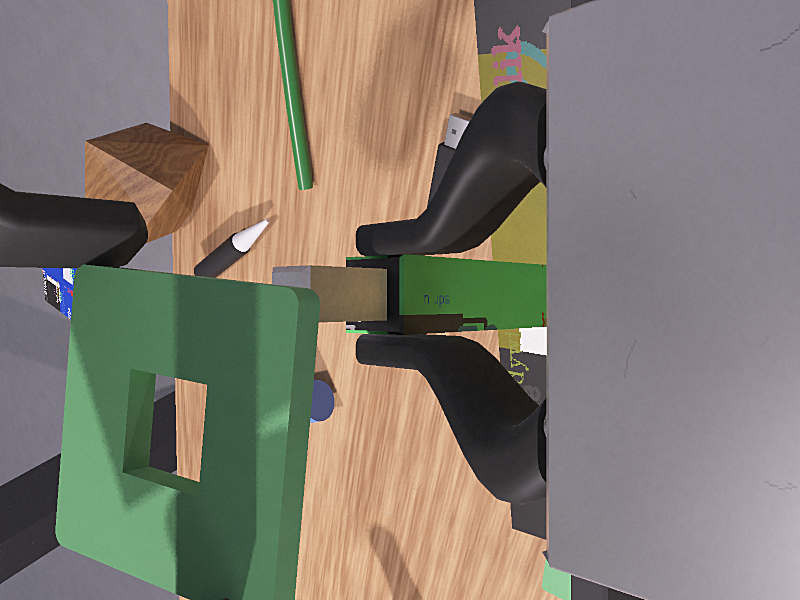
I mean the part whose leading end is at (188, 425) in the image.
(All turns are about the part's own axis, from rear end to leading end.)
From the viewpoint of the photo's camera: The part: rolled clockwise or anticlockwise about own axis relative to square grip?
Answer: Clockwise

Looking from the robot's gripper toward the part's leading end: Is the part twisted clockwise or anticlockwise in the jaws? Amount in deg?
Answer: Clockwise, 30°
